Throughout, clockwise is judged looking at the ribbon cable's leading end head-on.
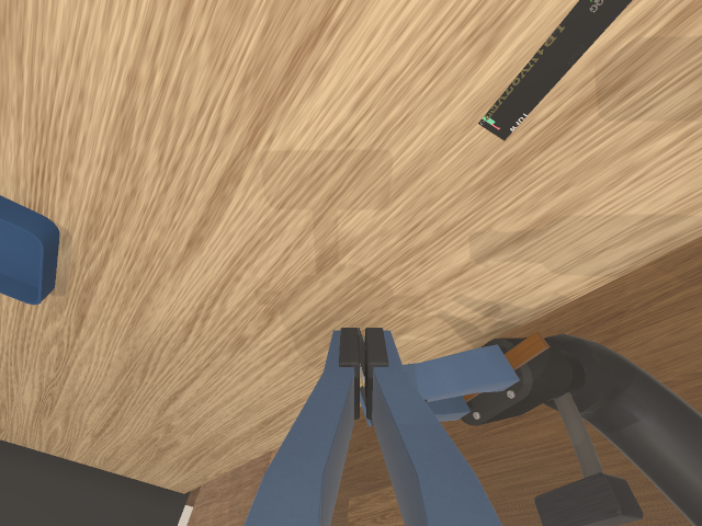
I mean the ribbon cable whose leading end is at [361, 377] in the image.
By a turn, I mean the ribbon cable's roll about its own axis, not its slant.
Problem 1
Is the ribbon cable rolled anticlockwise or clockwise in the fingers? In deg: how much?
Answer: Clockwise, 15 degrees
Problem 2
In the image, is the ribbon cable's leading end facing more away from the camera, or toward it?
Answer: Away
